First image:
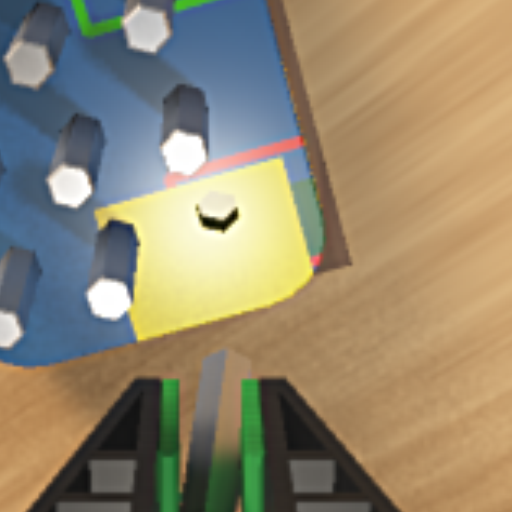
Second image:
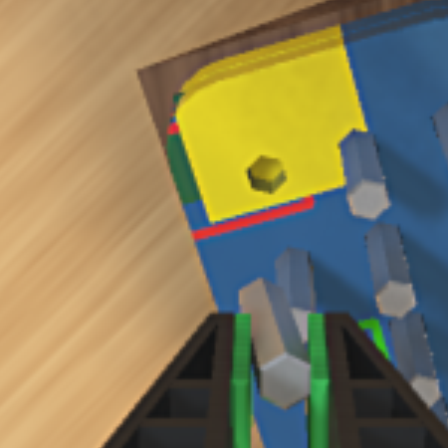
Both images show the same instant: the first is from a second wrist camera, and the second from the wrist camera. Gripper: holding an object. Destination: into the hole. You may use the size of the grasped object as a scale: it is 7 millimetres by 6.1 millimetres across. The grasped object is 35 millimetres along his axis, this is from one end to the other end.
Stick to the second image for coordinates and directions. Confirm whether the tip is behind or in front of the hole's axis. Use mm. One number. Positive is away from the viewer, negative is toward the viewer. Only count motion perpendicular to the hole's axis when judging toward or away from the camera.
-1.7
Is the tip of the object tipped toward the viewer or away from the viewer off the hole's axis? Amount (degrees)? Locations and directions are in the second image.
Away, 8 degrees
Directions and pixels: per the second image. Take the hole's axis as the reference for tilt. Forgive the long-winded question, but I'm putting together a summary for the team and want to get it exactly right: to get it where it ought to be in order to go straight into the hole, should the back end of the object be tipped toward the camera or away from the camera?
Away
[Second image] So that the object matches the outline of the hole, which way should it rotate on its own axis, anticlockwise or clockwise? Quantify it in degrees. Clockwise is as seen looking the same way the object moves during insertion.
Anticlockwise, 16 degrees
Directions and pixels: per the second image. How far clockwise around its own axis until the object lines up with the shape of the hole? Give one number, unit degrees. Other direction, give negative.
-16
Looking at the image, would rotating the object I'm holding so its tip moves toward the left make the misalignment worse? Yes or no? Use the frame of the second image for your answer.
Yes
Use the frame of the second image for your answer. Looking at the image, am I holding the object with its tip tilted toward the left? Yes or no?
Yes
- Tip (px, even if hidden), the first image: (227, 369)
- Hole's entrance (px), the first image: (217, 211)
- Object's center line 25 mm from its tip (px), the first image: (212, 484)
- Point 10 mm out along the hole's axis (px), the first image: (218, 231)
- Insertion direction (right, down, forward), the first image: [0.00, -0.45, 0.89]
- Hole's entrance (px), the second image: (266, 174)
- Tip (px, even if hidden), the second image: (261, 301)
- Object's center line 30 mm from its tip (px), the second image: (281, 368)
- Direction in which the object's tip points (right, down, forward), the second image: [-0.09, -0.32, 0.94]
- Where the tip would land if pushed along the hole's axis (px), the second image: (262, 165)
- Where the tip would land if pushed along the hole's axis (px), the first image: (221, 221)
